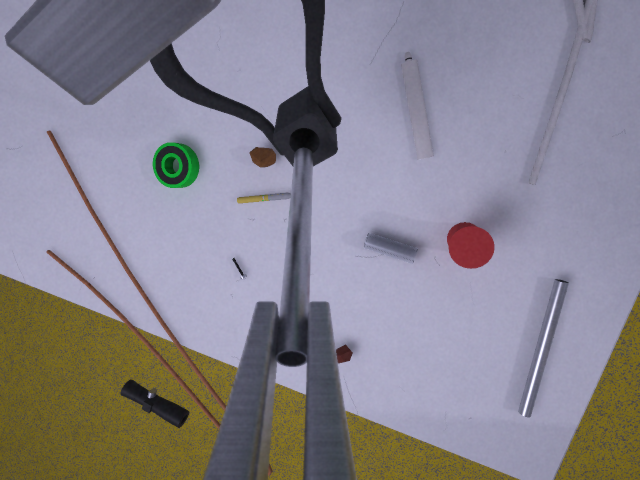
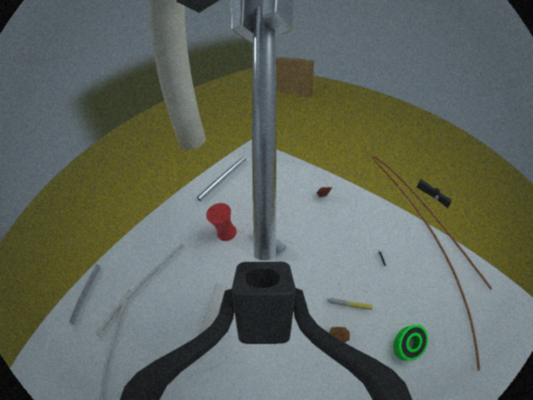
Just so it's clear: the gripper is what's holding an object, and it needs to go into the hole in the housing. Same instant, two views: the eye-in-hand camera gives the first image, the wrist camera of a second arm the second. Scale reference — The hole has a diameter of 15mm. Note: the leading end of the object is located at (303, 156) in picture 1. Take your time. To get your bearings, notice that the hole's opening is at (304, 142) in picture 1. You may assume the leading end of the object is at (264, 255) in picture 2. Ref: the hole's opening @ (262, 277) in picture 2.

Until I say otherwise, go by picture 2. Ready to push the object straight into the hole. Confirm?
Yes. It's lined up and straight, so slide it straight in.
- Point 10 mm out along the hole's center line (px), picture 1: (303, 152)
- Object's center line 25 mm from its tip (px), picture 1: (302, 186)
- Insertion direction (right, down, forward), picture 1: [0.00, -0.69, 0.73]
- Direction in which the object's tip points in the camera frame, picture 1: [0.00, -0.68, 0.73]
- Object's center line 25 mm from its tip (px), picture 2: (264, 195)
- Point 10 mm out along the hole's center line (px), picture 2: (262, 257)
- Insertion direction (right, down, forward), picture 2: [0.00, 0.98, 0.18]
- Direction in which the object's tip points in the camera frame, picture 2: [0.00, 0.98, 0.18]
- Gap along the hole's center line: 11 mm
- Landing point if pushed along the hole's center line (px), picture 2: (264, 275)
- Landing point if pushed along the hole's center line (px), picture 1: (304, 145)
